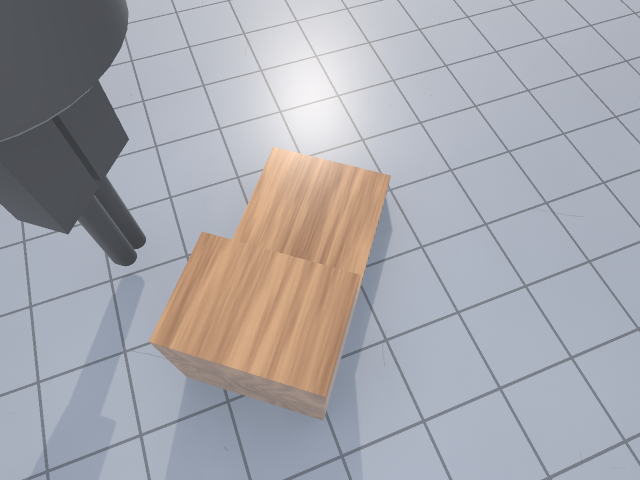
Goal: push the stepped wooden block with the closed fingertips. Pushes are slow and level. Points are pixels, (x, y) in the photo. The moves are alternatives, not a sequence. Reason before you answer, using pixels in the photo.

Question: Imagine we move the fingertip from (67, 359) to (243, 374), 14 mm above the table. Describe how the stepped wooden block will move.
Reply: Center of mass: (283, 289)
Looking along the push, its line passes 32 mm right of the center of mass.
Pushing on the right turns it counterclockwise.
Answer: It slides, and turns counterclockwise by about 25° (seen from above).

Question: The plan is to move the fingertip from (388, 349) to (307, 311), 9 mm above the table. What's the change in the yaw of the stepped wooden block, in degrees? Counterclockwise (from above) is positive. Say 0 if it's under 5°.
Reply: Center of mass: (283, 289)
Looking along the push, its line passes 1 mm left of the center of mass.
That leaves almost no lever to turn it.
Answer: 0

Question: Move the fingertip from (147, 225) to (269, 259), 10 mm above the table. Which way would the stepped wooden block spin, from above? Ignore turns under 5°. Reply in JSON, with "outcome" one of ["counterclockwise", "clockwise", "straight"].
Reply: Center of mass: (283, 289)
Looking along the push, its line passes 13 mm left of the center of mass.
Pushing on the left turns it clockwise.
Answer: {"outcome": "clockwise"}

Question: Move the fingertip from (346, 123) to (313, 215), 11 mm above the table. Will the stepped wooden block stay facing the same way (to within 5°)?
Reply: Center of mass: (283, 289)
The line of the push goes through the center of mass.
That leaves almost no lever to turn it.
Answer: Yes.

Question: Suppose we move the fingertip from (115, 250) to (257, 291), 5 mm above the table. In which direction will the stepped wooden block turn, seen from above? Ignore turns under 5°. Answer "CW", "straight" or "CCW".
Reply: Center of mass: (283, 289)
Looking along the push, its line passes 1 mm left of the center of mass.
That leaves almost no lever to turn it.
Answer: straight

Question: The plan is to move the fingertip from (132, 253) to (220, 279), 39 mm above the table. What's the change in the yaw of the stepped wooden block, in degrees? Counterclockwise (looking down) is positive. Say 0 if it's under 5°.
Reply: Center of mass: (283, 289)
Looking along the push, its line passes 11 mm right of the center of mass.
Pushing on the right turns it counterclockwise.
Answer: 7
